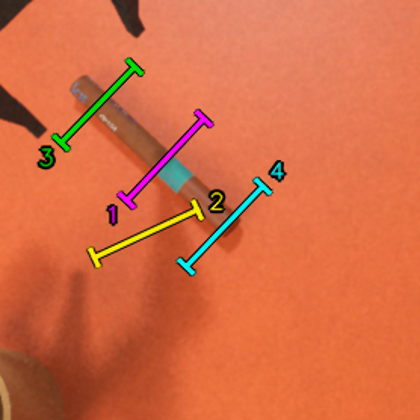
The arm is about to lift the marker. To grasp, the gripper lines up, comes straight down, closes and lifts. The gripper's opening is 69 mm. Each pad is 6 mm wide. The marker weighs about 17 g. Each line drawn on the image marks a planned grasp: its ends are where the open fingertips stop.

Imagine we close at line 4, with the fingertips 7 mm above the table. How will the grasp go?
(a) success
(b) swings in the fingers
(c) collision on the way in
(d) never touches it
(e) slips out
a
